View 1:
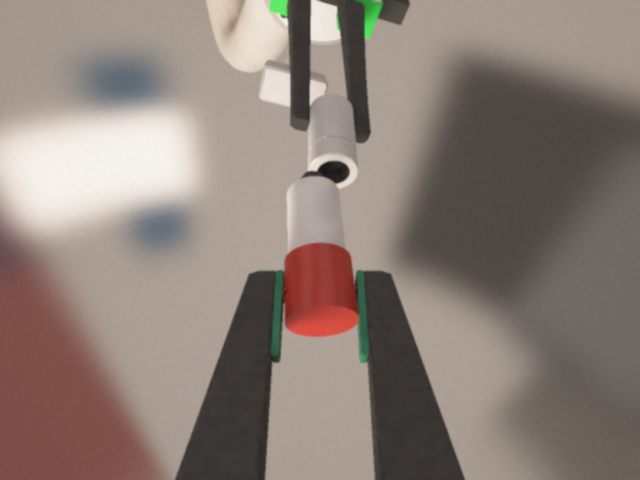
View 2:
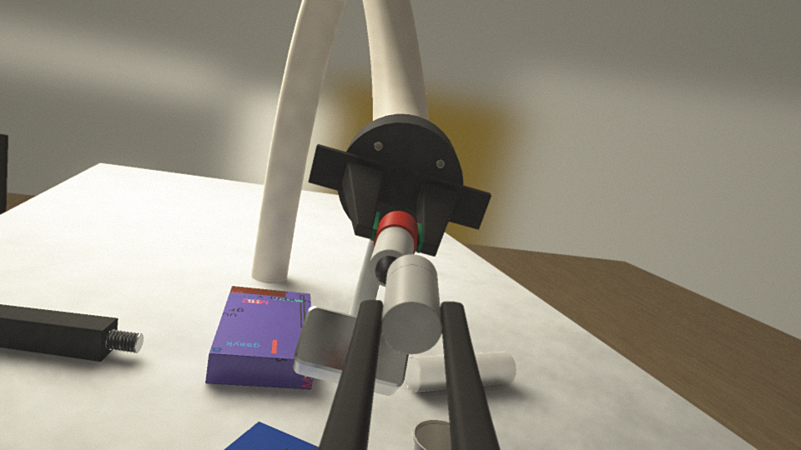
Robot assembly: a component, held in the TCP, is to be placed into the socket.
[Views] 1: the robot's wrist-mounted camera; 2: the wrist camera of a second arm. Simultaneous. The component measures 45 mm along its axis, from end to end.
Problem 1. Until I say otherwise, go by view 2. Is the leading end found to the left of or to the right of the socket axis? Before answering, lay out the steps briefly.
Leading end at (387, 277), socket at (412, 276)
Gap along the axis ≈ 8.4 mm
Pushed straight in, it lands at (386, 289)
Its miss has a component of 24.9 px to the left
Scale that way ≈ 3.15 px/mm
Offset = 24.9 / 3.15 = 7.9 mm
So: left
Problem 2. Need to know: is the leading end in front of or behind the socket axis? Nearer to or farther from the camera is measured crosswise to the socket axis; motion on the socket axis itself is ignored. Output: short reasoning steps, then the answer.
View 2: leading end at (387, 277), socket at (412, 276)
View 1: leading end at (312, 177), socket at (333, 172)
Let g be the gap along the axis, d the offset away from view 2's camera, and s the offset to the right in view 2
s ≈ -7.9 mm
In view 2 it looks -0.3 mm out along the axis: 0.45 g - 0.89 d - 0.05 s = -0.3
In view 1 it looks 1.0 mm out along the axis: 0.71 g - 0.68 d + 0.19 s = 1.0
Solving: g = 8.3 mm, d = 5.0 mm
So: behind
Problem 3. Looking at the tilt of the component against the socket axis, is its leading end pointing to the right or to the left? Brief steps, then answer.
Leading end at (387, 277)
30 mm back along its center line: (395, 243)
If it were straight, that would be at (392, 242)
The difference has a component of 3.5 px to the right
At about 2.56 px/mm, that's 3.5 / 2.56 = 1.4 mm
Its rear end leans asin(1.4 / 30) = 3° that way, so its leading end points to the left
So: left
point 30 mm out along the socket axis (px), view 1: (336, 251)
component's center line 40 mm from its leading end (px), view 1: (320, 300)
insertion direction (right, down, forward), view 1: [-0.01, -0.81, 0.58]
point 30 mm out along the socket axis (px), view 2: (412, 240)
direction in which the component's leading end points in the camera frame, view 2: [-0.07, 0.34, -0.94]
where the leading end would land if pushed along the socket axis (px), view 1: (312, 157)
